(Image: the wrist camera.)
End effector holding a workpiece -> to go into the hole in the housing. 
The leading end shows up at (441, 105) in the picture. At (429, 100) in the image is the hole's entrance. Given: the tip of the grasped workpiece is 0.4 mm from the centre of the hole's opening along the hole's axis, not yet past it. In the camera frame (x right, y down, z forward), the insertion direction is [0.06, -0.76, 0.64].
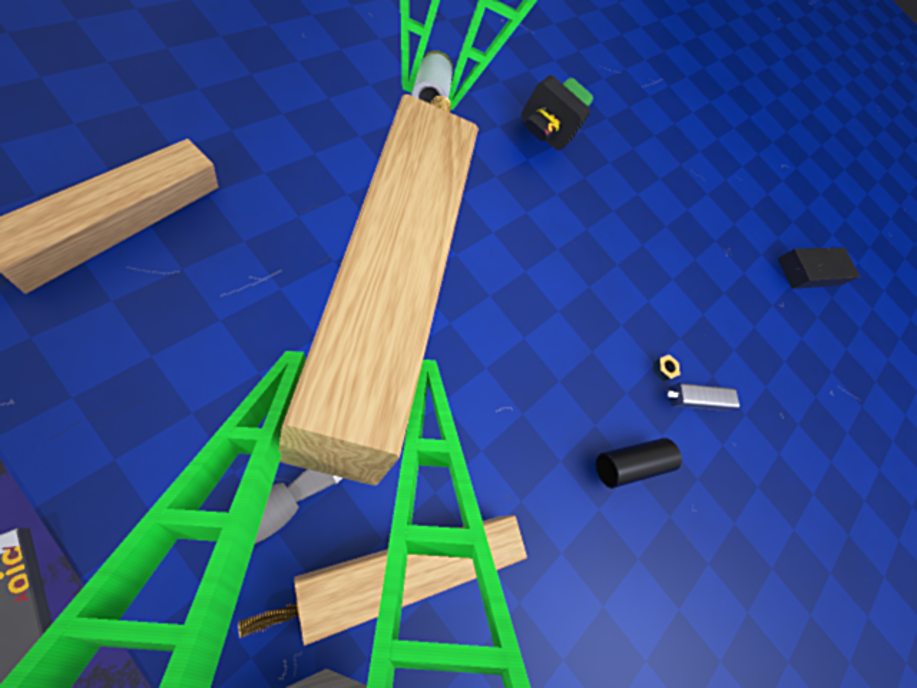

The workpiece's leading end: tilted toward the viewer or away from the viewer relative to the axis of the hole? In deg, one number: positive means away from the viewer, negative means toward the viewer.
-5
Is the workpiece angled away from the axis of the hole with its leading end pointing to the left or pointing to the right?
right
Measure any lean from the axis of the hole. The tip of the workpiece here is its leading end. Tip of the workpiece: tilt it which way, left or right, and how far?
3° to the left
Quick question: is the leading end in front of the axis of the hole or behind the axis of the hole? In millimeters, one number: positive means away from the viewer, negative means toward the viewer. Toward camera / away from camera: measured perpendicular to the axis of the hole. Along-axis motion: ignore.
0
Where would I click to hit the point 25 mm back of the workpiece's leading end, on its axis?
(426, 153)
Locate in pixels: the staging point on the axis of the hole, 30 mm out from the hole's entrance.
(417, 151)
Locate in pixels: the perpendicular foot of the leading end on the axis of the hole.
(429, 101)
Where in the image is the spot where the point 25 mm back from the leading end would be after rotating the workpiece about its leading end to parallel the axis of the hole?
(433, 147)
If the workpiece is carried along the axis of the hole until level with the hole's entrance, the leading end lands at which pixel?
(441, 104)
